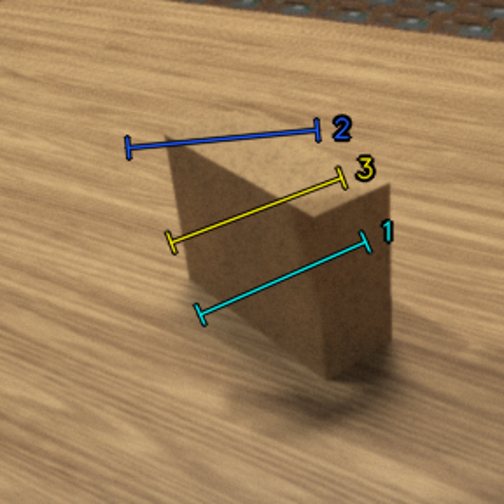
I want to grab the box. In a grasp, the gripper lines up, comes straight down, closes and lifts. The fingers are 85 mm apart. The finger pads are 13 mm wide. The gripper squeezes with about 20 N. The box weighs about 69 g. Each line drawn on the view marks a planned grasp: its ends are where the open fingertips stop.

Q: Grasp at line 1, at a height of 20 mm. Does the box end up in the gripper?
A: Yes.
